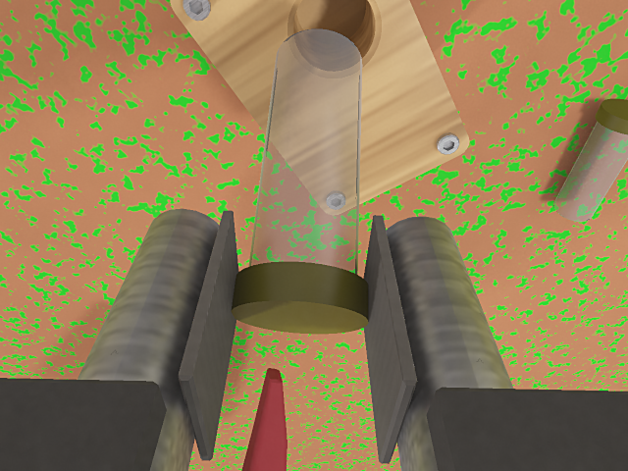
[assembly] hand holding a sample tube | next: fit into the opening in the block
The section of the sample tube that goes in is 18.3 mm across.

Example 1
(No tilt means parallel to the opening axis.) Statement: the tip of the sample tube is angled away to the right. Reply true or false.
true
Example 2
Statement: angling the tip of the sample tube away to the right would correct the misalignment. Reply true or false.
false
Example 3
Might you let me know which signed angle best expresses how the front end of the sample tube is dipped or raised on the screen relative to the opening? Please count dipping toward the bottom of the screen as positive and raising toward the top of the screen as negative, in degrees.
-26.8°
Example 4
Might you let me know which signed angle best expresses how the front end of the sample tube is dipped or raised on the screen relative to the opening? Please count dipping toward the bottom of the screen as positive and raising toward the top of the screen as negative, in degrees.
-26.8°
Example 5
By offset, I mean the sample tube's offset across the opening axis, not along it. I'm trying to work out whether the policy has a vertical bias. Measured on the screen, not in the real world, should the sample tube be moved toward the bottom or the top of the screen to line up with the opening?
Top
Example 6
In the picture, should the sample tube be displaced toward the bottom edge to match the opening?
No
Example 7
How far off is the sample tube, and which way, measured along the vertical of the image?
2.8 mm toward the bottom
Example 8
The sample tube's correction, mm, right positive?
3.6 mm
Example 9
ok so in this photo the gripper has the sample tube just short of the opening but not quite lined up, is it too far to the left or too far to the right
too far to the left
